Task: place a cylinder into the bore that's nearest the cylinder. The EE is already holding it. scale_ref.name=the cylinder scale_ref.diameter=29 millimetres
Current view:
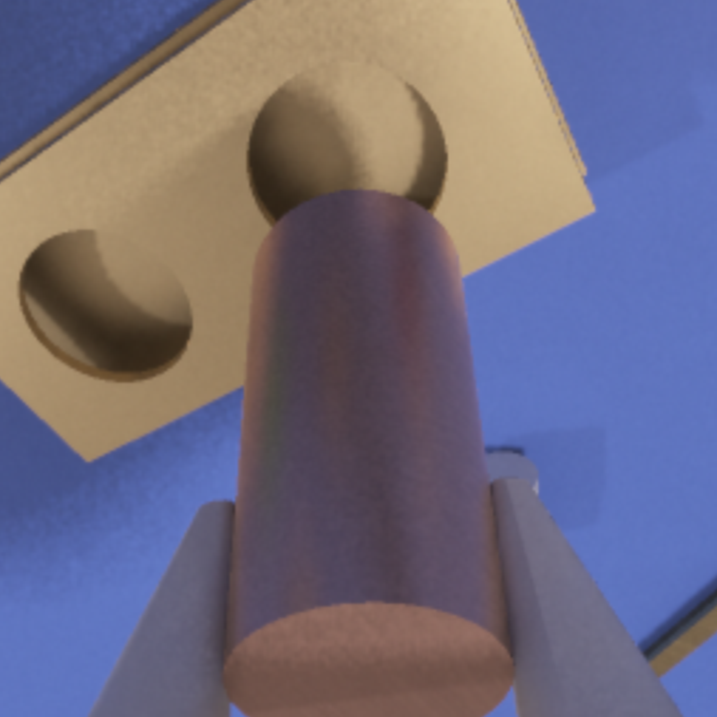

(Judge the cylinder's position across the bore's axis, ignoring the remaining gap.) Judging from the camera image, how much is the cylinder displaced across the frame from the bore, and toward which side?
3.1 mm toward the right
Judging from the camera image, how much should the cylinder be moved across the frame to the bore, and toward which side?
3.1 mm toward the left
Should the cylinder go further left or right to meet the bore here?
left
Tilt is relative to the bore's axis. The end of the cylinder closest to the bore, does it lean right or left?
It leans left.
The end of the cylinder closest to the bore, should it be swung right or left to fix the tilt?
It should be swung right.
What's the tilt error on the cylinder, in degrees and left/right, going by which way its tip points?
4° left
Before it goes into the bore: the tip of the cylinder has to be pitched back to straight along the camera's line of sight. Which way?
Away from the lens
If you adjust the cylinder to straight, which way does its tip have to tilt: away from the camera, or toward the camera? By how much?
Away from the camera, 5 degrees
